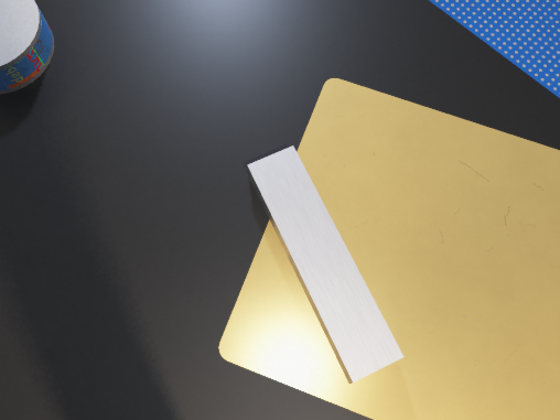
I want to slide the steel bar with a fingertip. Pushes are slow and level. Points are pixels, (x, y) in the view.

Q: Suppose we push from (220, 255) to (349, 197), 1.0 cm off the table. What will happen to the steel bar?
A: It slides, and turns clockwise by about 45° (seen from above).

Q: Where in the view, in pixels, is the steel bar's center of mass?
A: (319, 258)

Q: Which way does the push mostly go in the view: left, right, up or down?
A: right
